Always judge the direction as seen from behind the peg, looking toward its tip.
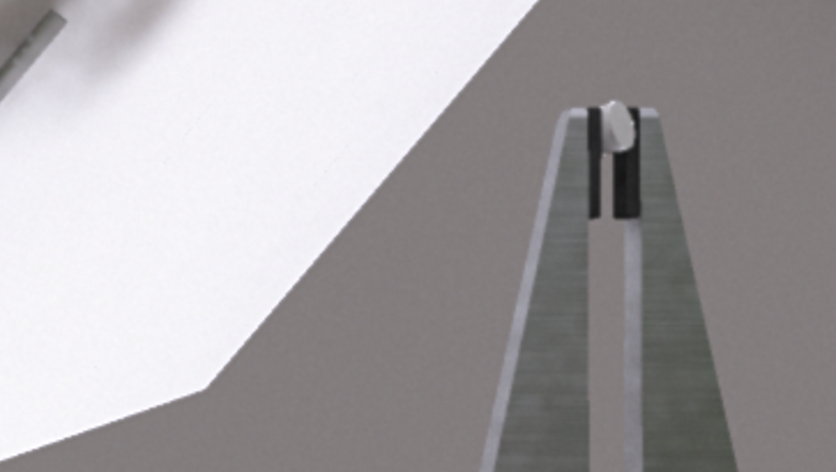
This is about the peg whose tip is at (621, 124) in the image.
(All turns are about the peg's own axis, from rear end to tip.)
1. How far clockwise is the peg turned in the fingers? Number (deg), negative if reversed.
16

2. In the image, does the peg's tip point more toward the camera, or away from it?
toward

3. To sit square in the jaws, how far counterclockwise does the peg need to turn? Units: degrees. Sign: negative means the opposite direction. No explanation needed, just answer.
16
